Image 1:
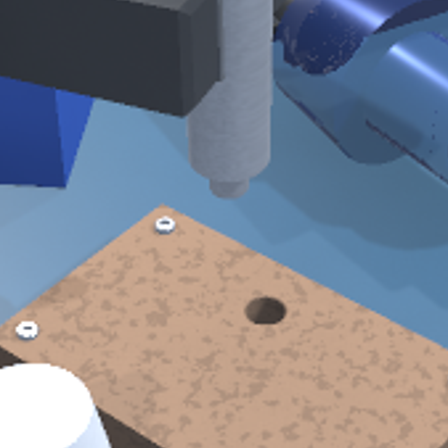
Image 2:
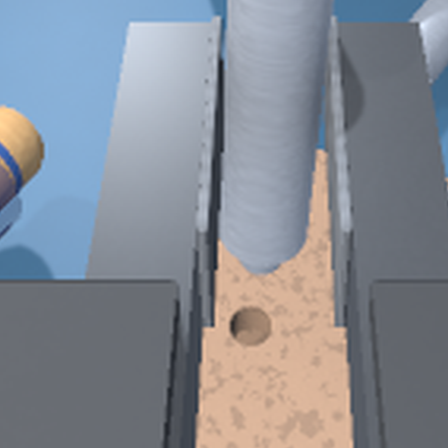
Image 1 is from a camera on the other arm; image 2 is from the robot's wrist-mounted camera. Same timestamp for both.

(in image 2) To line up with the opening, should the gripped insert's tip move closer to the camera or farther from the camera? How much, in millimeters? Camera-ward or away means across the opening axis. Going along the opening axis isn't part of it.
farther, 6 mm
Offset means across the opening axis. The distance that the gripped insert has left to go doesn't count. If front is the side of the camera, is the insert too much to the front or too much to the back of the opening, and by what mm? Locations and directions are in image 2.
Too much to the front, 6 mm.
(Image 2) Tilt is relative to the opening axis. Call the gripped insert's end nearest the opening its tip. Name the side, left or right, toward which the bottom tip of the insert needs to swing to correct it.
right
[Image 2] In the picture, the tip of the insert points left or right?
left
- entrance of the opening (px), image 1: [265, 310]
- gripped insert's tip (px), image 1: [229, 187]
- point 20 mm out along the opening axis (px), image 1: [265, 227]
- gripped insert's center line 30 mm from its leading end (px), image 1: [228, 44]
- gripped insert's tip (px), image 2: [260, 257]
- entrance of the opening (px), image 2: [251, 325]
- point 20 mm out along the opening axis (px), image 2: [252, 255]
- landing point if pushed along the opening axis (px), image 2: [257, 359]
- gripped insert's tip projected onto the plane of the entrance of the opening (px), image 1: [231, 305]
